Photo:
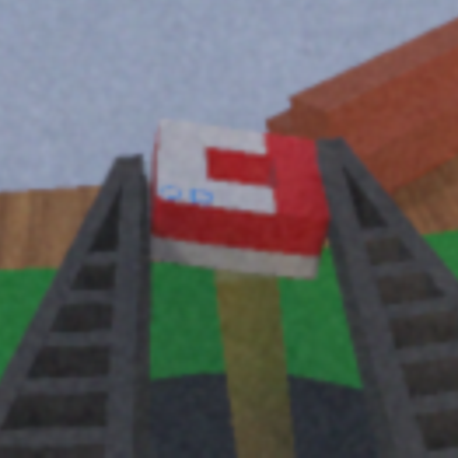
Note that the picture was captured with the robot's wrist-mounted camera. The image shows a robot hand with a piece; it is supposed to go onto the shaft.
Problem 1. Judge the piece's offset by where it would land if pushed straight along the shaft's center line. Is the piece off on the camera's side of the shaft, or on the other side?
the camera's side
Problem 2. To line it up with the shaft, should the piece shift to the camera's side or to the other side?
the other side
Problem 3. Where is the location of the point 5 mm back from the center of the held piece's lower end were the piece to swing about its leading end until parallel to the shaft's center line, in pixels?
(224, 196)
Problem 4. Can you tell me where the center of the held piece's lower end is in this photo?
(227, 227)
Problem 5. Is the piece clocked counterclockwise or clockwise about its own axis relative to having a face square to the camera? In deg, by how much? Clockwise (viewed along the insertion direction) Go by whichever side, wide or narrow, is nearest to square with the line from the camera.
Counterclockwise, 9 degrees
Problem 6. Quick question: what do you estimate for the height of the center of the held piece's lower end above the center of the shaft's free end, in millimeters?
7.5 mm
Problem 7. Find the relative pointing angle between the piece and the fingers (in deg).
89 degrees
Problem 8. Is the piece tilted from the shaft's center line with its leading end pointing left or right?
Left
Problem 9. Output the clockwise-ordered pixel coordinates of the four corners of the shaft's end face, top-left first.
(213, 249), (272, 244), (277, 276), (215, 282)
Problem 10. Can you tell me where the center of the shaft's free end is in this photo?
(244, 263)
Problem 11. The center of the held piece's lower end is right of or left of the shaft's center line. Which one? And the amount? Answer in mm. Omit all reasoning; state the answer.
Left, 1.7 mm
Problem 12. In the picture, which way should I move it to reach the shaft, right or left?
right
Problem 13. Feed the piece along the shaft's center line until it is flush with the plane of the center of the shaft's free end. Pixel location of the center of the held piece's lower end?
(232, 271)
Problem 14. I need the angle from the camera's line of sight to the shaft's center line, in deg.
56 degrees
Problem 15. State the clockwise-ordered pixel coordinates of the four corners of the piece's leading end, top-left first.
(147, 176), (299, 196), (316, 281), (145, 260)
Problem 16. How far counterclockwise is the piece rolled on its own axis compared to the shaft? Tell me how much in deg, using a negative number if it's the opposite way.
0
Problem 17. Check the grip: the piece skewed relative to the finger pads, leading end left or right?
Left
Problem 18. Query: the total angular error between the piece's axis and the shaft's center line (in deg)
15 degrees
